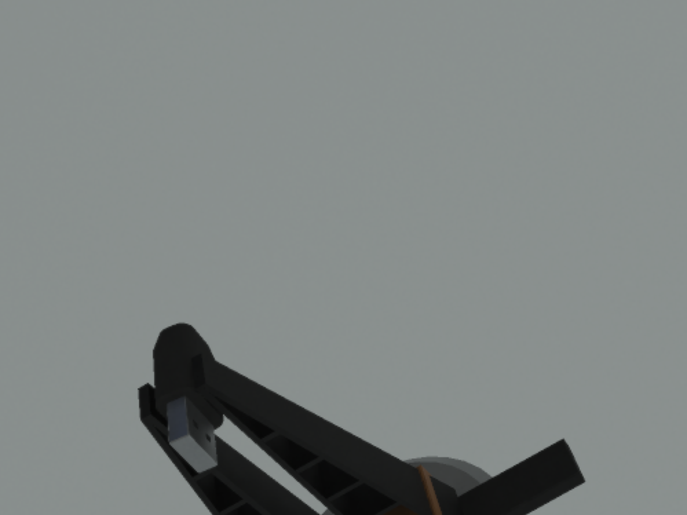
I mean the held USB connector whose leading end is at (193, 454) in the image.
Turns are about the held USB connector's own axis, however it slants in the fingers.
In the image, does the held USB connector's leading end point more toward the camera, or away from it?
toward
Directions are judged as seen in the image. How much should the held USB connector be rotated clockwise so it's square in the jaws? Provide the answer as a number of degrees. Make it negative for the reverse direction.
-7
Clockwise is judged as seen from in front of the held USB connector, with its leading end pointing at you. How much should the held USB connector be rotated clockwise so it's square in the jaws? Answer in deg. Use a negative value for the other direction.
-7
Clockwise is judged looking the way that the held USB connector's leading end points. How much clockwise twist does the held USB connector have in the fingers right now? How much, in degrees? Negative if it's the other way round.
-7
